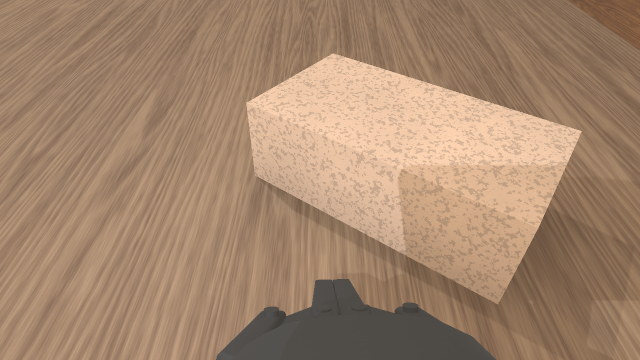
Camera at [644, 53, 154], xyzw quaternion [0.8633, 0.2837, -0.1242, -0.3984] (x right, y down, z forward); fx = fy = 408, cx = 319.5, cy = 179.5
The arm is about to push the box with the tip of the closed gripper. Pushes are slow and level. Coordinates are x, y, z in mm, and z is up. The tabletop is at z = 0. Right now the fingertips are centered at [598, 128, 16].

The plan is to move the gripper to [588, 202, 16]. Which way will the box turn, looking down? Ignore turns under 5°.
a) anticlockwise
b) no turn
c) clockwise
a

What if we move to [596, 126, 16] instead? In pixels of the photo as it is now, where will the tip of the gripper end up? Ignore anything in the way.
[327, 305]

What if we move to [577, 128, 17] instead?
[289, 276]

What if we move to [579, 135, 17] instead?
[306, 266]
